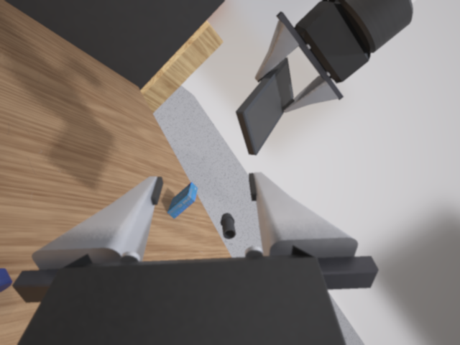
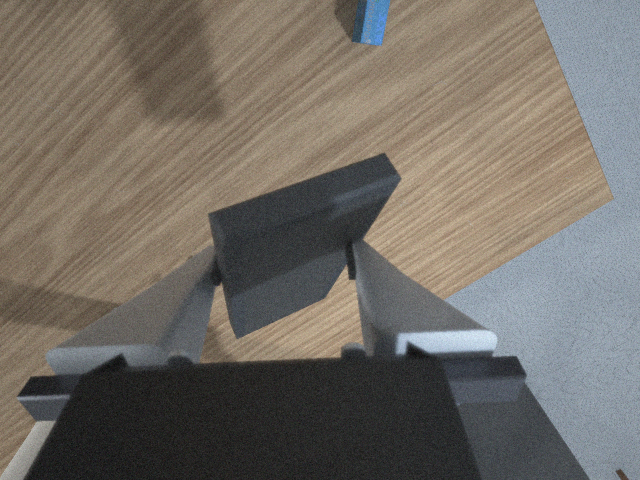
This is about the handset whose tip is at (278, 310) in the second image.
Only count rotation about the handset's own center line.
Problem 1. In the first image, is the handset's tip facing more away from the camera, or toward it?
toward
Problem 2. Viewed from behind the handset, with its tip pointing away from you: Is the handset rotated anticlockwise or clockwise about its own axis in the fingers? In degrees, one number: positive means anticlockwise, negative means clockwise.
25.2
